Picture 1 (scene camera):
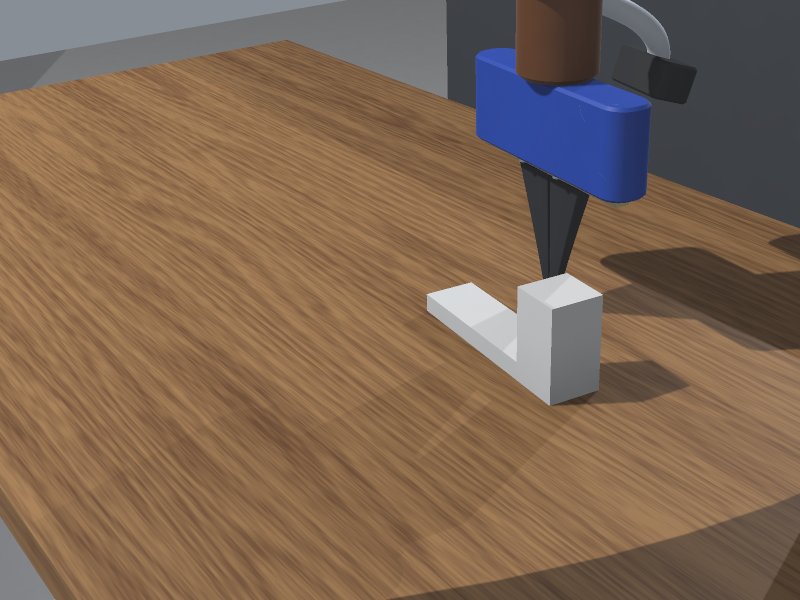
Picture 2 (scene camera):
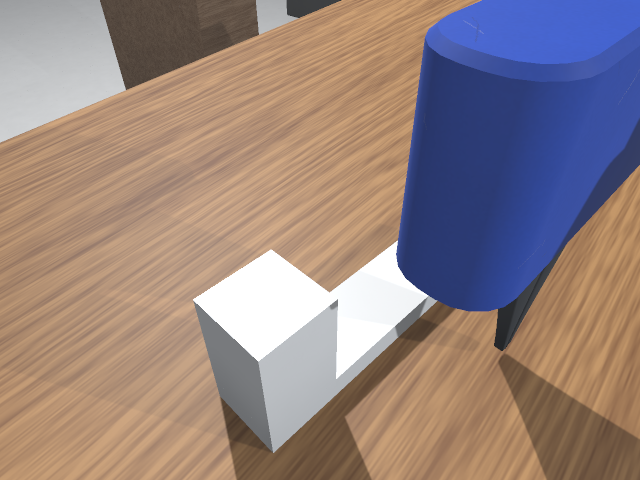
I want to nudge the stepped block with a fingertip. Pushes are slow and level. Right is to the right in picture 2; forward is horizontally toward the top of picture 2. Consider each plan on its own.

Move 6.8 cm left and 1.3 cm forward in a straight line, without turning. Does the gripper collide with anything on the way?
Yes

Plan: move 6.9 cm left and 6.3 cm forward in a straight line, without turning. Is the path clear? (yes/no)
no

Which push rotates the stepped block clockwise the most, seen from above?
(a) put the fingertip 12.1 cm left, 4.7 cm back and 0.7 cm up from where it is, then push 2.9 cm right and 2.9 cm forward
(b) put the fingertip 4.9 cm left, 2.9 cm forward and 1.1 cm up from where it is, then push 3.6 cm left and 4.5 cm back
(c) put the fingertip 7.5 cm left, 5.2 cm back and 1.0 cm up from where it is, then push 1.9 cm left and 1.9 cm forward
(c)
